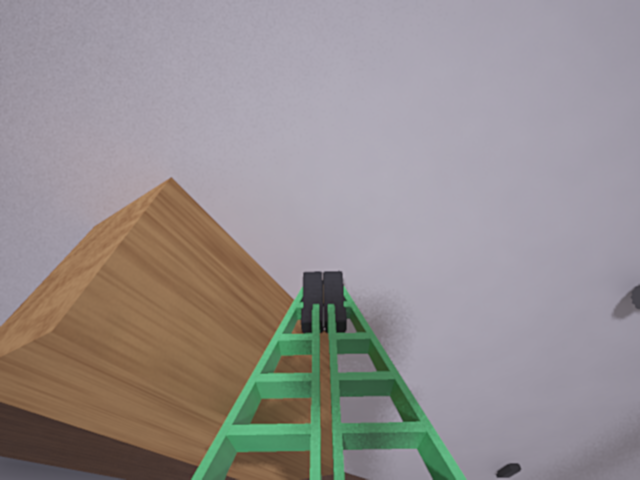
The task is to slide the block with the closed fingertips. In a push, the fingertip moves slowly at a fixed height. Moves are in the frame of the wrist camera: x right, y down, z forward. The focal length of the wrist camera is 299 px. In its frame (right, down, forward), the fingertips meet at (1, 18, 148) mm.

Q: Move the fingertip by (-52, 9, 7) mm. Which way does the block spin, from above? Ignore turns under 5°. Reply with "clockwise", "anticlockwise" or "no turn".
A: anticlockwise
